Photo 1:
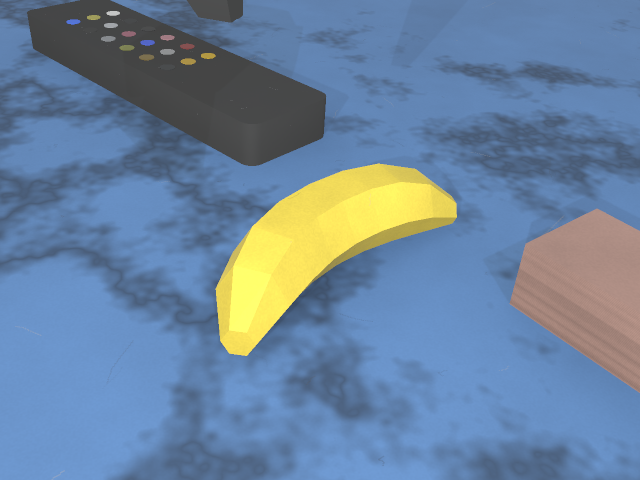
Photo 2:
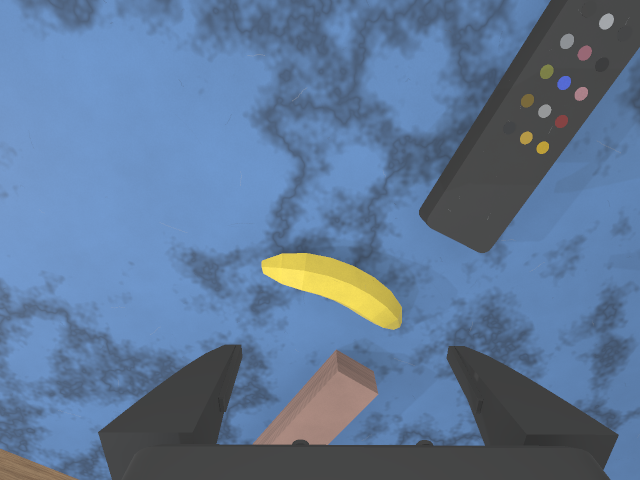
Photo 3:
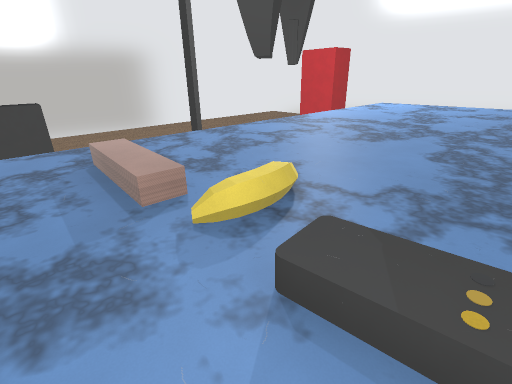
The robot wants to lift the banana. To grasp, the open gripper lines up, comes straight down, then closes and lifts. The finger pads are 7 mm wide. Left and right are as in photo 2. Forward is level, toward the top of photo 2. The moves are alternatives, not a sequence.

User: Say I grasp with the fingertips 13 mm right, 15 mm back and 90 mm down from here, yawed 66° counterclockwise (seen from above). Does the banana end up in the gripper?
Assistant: Yes

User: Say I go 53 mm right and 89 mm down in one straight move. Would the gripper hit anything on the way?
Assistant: Yes.

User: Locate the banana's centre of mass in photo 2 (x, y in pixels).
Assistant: (341, 287)

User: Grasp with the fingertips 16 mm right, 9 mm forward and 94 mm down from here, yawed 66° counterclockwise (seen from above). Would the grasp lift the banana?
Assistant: Yes.

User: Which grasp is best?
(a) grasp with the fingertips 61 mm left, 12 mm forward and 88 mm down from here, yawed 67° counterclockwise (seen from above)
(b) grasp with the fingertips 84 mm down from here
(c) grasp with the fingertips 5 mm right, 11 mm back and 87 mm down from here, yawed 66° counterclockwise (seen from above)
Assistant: (c)

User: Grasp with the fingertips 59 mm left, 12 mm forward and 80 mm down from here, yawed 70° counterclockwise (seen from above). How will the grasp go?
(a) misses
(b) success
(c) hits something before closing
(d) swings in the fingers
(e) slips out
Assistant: a
